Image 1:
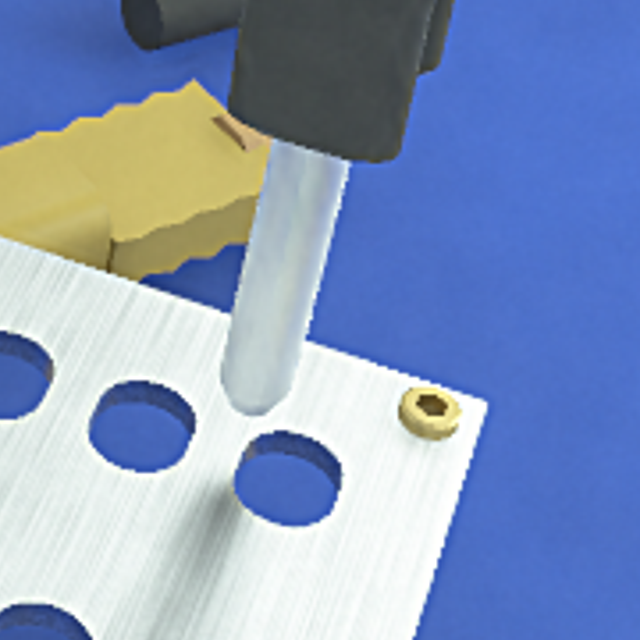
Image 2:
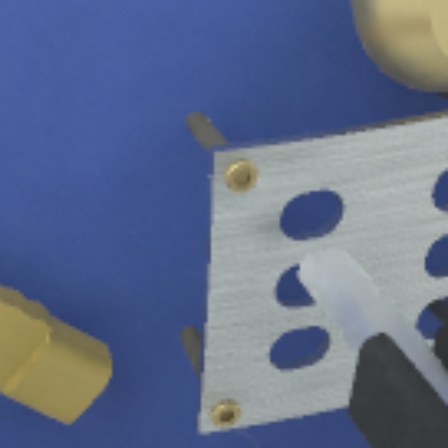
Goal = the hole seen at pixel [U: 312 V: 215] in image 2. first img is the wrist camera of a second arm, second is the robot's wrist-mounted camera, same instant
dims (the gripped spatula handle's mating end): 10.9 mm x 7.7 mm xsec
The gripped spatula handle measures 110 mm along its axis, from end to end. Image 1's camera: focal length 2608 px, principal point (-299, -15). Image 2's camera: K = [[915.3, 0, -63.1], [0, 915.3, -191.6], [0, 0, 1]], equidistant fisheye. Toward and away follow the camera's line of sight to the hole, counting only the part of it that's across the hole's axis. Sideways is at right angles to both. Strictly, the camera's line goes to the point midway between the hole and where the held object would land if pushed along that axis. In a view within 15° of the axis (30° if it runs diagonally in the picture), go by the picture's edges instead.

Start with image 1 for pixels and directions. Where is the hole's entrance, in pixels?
(288, 478)
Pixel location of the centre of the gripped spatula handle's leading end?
(252, 395)
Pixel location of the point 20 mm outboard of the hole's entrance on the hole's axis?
(323, 344)
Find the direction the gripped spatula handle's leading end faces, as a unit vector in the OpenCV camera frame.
[-0.05, 0.80, 0.60]
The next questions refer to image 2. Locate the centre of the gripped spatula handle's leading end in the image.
(317, 259)
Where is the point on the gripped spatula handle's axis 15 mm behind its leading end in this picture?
(345, 292)
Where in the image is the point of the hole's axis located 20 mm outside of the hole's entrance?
(349, 256)
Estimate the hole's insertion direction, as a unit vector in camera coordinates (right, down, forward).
[0.02, 0.02, 1.00]
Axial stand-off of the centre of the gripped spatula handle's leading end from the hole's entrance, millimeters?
8 mm
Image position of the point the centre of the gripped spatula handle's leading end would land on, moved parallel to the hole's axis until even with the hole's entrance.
(302, 242)
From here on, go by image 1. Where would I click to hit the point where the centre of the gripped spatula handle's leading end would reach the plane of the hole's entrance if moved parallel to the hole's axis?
(238, 448)
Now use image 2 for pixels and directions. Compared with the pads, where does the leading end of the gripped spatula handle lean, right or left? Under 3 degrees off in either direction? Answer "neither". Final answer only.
neither
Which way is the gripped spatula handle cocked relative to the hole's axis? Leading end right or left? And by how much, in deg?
0 degrees
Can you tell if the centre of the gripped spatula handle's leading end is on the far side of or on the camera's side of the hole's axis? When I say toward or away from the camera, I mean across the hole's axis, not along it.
Far side
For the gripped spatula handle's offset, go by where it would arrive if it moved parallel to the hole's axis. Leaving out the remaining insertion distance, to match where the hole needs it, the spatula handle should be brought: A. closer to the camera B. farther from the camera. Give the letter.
A
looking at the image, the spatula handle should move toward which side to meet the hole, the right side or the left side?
the right side
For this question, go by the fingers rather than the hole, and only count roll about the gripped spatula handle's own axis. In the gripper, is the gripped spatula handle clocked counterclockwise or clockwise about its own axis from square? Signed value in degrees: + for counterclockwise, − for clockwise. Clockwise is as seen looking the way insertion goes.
5
